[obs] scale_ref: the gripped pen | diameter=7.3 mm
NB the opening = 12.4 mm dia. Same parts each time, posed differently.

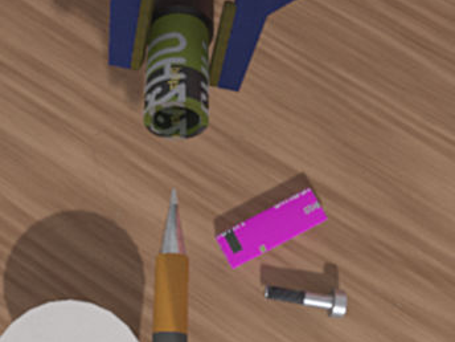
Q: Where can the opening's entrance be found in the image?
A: (176,121)
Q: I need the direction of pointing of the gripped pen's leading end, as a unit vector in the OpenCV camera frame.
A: [0.04, -0.92, 0.39]
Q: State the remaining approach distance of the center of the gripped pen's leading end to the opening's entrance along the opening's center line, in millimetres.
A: 19 mm

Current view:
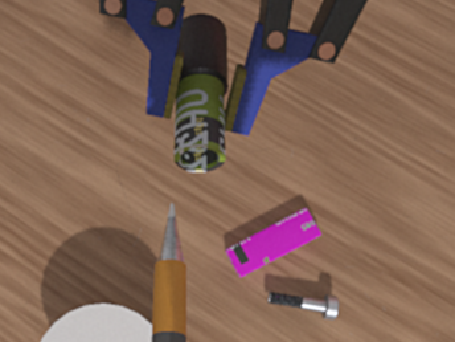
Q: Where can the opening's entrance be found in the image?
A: (199,159)
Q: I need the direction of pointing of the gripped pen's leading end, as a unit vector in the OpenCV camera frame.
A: [0.03, -0.86, 0.50]
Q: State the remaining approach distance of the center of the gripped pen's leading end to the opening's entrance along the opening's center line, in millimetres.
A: 28 mm

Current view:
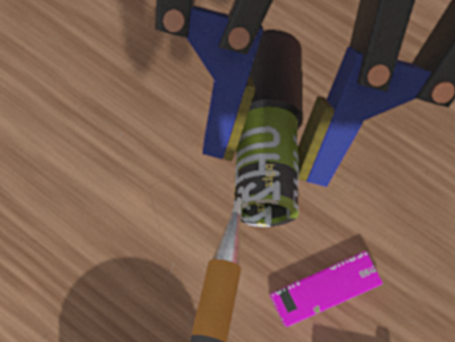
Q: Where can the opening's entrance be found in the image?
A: (265,213)
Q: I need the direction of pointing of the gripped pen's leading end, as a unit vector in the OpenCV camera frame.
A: [0.25, -0.89, 0.39]
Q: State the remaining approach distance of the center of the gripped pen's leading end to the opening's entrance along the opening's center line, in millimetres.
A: 2 mm

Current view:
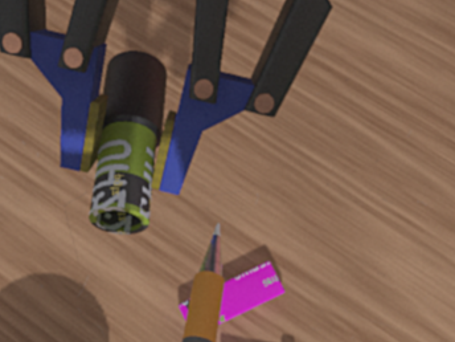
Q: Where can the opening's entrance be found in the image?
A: (119,221)
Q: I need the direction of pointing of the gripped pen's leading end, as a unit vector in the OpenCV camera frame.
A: [0.20, -0.79, 0.58]
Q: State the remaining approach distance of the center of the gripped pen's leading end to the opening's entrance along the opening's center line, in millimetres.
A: 1 mm

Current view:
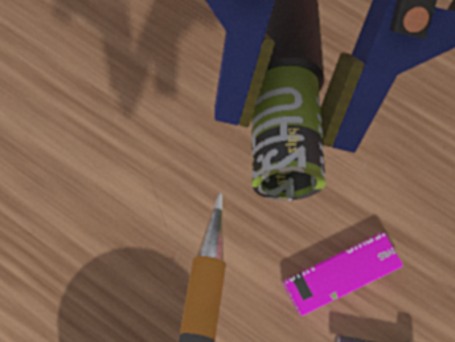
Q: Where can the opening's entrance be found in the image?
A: (288,184)
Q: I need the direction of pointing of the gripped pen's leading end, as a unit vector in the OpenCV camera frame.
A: [0.19, -0.90, 0.39]
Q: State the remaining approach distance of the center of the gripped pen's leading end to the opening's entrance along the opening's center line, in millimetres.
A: 2 mm

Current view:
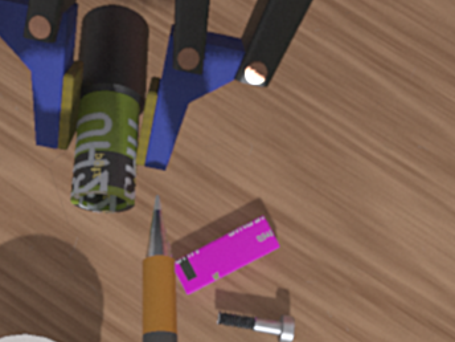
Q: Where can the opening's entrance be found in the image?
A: (102,202)
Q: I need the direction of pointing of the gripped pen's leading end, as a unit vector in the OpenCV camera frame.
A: [-0.02, -0.90, 0.44]
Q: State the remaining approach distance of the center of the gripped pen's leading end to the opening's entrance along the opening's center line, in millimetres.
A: 0 mm

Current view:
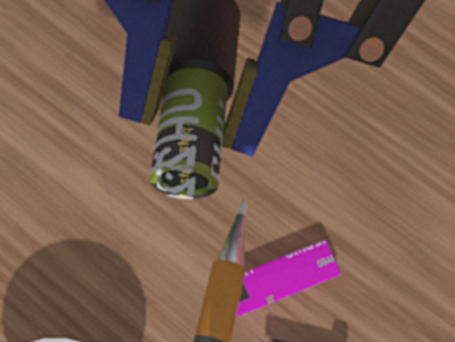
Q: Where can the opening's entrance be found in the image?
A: (183,183)
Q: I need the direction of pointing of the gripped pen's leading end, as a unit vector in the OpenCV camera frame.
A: [0.27, -0.88, 0.39]
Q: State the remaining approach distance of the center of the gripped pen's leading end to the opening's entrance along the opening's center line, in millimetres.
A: 2 mm
